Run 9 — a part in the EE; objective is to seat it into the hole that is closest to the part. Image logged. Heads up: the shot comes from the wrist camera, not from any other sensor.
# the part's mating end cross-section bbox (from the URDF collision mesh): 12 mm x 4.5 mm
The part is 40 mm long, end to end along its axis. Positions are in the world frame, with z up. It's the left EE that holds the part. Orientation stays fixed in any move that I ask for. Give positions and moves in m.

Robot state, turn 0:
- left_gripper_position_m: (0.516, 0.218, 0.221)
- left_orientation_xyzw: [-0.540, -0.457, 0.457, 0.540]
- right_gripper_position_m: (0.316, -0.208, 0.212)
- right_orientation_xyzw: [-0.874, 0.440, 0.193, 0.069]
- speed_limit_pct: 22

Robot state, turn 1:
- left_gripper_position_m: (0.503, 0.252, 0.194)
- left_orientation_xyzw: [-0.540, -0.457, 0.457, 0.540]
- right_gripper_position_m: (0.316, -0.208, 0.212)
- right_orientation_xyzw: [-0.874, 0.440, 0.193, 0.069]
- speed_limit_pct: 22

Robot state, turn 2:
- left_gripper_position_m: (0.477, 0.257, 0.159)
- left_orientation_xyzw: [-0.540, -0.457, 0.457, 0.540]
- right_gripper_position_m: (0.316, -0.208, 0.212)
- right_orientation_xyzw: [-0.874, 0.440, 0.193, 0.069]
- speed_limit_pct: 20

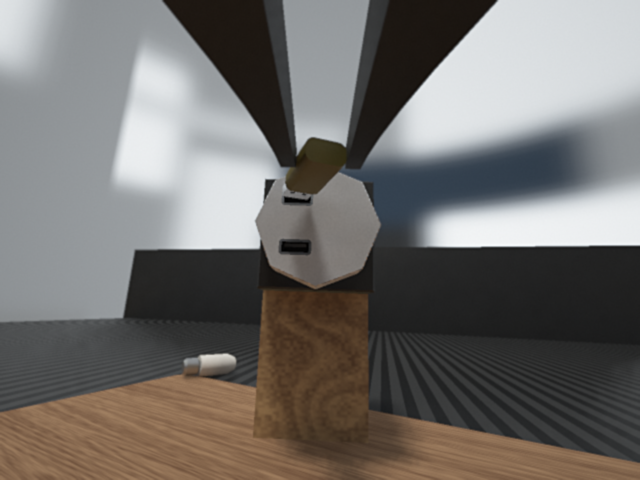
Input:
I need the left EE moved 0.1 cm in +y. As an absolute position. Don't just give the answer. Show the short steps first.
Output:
Now at (0.477, 0.257, 0.159)
Move by (0.000, 0.001, 0.000)
x: 0.477 + 0.000 = 0.477
y: 0.257 + 0.001 = 0.258
z: 0.159 + 0.000 = 0.159
Final answer: (0.477, 0.258, 0.159)
